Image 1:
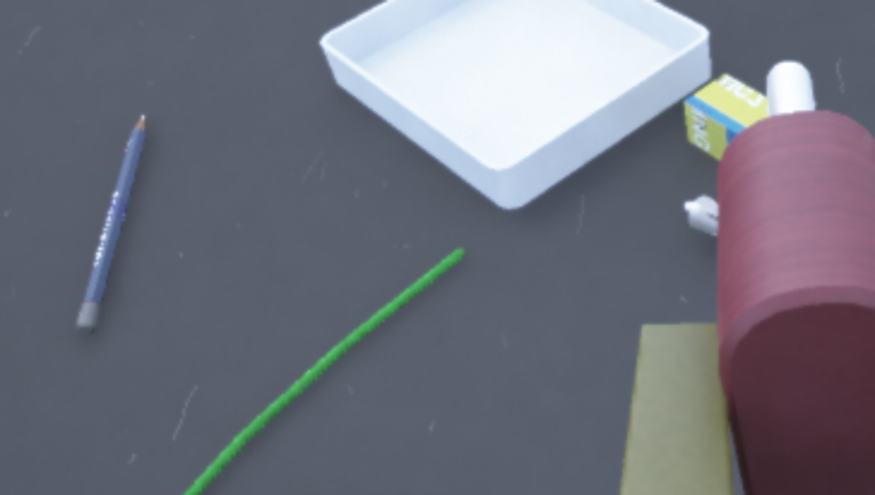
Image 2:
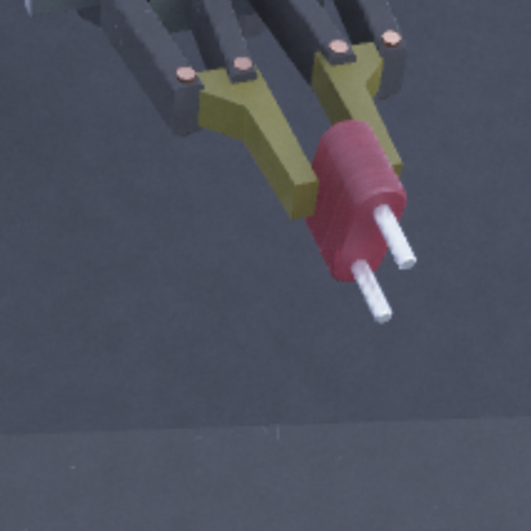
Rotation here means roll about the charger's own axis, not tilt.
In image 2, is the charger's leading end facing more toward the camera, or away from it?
toward
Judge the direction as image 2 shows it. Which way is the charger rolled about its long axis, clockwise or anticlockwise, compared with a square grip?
clockwise
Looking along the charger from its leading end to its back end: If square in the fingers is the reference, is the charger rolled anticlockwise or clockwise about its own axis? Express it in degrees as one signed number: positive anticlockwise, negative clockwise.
-10
